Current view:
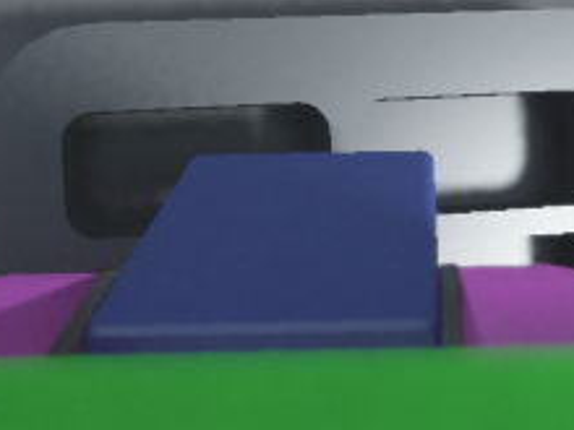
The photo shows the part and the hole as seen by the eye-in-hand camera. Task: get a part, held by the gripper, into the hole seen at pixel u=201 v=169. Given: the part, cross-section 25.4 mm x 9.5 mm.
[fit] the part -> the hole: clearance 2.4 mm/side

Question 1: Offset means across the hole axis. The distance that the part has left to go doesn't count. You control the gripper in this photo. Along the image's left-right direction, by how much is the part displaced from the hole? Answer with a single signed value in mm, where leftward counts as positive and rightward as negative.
-11 mm

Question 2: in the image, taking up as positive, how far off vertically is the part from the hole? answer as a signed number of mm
-2 mm

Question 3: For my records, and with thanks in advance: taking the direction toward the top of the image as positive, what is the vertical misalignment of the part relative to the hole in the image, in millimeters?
-2 mm

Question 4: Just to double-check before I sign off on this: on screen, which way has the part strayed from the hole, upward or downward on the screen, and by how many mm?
Downward, 2 mm

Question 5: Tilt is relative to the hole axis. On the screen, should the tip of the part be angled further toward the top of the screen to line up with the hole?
No

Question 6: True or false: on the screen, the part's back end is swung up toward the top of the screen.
False

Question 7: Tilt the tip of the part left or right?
Left

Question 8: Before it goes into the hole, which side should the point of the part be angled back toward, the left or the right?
It should be angled back toward the left.

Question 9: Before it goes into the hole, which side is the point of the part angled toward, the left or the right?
It's angled toward the right.
